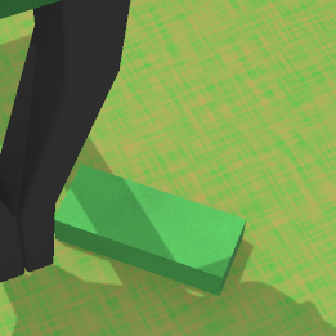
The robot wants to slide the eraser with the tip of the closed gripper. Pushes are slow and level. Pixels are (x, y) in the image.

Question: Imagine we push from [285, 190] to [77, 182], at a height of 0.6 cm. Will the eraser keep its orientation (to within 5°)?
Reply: No

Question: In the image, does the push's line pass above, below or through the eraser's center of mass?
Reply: Above it

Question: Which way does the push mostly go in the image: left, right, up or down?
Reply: left
